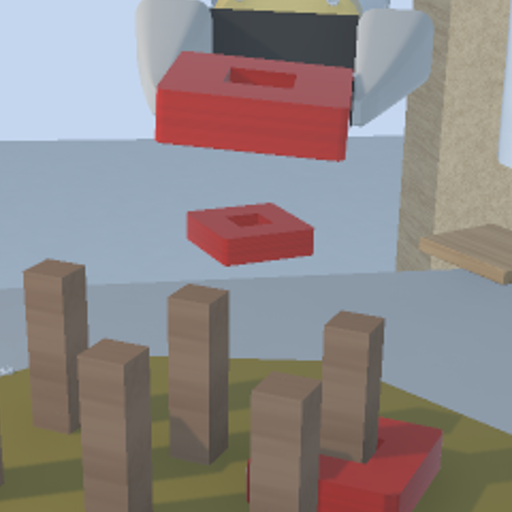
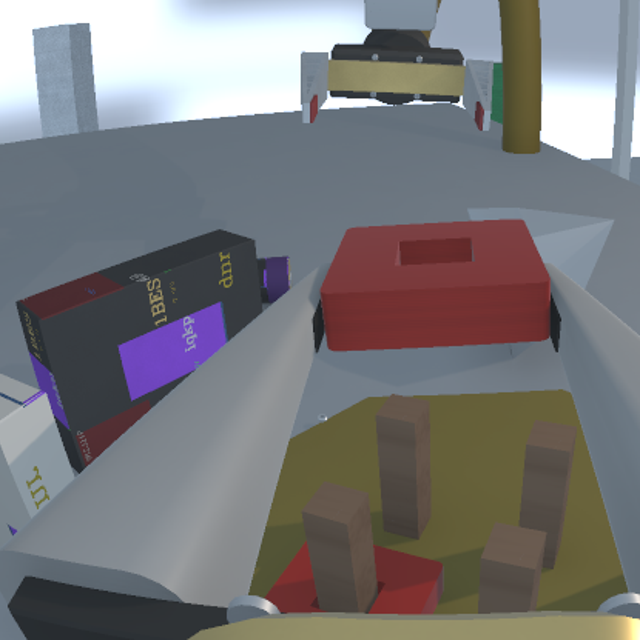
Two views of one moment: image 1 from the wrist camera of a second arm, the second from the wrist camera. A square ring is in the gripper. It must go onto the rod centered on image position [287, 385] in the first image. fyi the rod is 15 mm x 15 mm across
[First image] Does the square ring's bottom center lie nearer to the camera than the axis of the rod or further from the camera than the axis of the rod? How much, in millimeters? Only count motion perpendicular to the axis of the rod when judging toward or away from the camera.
further, 42.4 mm
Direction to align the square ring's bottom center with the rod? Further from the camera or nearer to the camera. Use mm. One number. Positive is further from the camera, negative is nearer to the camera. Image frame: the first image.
-42.4
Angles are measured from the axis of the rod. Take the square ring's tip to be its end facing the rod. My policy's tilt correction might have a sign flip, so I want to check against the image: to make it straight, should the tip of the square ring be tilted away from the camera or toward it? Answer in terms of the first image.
The tip should be tilted toward the camera.
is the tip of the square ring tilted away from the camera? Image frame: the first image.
yes
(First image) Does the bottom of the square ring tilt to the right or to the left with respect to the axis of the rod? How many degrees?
left, 3°
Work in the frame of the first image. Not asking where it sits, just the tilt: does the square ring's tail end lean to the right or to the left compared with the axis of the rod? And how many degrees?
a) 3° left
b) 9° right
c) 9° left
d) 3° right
d
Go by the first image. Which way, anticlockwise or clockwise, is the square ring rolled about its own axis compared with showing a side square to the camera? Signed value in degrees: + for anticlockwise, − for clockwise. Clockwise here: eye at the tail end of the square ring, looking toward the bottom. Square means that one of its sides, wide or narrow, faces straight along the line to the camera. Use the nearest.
-4
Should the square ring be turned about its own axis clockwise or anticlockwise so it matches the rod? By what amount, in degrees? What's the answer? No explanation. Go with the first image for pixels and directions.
clockwise, 19°
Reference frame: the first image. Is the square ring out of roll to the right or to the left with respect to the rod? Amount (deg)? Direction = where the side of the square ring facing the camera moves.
right, 19°
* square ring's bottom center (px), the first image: [257, 128]
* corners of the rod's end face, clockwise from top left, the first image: [251, 390], [273, 370], [322, 380], [302, 400]
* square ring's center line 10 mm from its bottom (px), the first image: [259, 93]
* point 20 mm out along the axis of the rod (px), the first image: [289, 317]
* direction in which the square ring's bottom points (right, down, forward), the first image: [-0.10, 0.89, 0.45]
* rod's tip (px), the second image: [402, 407]
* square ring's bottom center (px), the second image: [438, 303]
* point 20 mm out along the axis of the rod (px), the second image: [401, 360]
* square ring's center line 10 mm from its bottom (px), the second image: [435, 267]
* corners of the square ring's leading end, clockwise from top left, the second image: [352, 273], [523, 264], [551, 341], [325, 352]
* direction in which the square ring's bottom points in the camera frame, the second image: [0.05, 0.94, 0.34]
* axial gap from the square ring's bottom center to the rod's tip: 60.9 mm
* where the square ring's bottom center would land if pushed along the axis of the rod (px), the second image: [438, 482]
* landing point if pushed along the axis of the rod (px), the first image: [254, 327]
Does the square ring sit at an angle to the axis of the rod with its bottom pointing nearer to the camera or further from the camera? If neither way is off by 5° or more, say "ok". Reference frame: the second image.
ok
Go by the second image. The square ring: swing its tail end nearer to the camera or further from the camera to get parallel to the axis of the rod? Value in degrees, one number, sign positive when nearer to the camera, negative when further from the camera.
2
